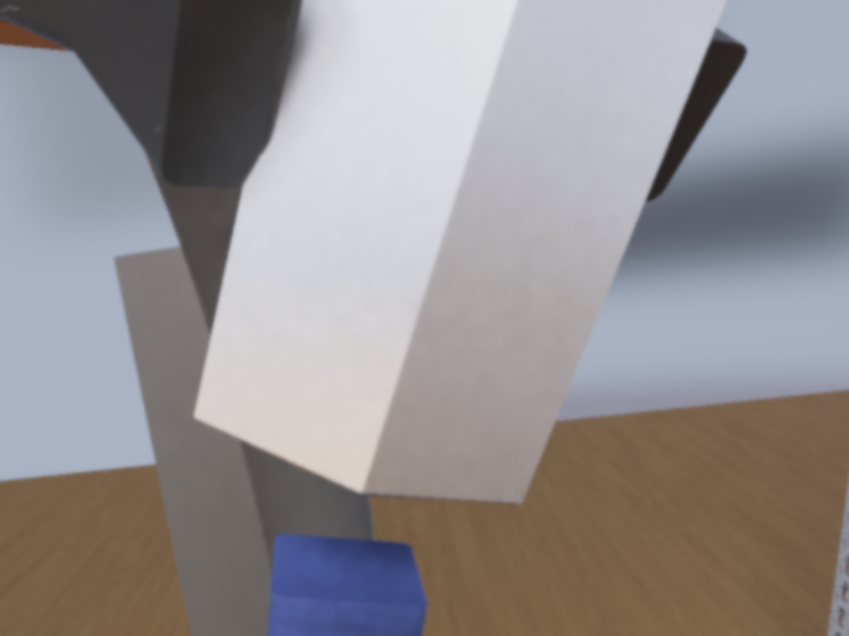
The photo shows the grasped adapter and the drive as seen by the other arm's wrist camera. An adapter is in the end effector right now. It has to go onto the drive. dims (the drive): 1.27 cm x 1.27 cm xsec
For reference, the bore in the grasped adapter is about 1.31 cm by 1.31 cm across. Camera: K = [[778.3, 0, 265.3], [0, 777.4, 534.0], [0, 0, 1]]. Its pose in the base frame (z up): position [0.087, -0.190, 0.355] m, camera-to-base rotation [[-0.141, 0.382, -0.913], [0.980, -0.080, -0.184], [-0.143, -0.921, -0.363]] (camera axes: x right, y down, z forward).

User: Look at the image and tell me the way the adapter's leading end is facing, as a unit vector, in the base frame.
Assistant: [0.02, -0.38, -0.93]
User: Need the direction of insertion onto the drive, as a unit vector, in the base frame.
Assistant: [0.00, -0.20, -0.98]
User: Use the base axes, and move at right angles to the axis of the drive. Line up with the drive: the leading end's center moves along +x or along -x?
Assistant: +x
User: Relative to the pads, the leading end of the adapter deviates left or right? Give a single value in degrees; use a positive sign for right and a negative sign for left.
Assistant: -11
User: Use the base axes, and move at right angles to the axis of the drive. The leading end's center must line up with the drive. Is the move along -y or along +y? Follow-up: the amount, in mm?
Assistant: 0 mm
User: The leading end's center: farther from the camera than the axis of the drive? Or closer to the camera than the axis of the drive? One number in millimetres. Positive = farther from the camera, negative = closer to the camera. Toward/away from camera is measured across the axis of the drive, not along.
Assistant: 4
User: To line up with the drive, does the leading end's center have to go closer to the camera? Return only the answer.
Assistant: yes
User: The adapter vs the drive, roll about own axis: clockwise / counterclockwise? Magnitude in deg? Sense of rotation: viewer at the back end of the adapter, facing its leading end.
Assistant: clockwise, 2°
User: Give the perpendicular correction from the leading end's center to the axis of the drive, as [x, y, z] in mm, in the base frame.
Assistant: [4.3, 0.4, -0.1]
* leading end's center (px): x=355, y=437
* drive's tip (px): x=345, y=567
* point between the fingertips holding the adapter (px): x=478, y=110
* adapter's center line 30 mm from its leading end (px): x=473, y=47
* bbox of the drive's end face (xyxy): [269, 533, 428, 607]
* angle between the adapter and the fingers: 68°
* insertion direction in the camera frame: [-0.06, 0.92, 0.40]
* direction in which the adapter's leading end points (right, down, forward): [-0.24, 0.89, 0.39]
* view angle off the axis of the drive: 65°
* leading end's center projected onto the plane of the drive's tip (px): x=343, y=546
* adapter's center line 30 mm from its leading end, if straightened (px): x=399, y=34
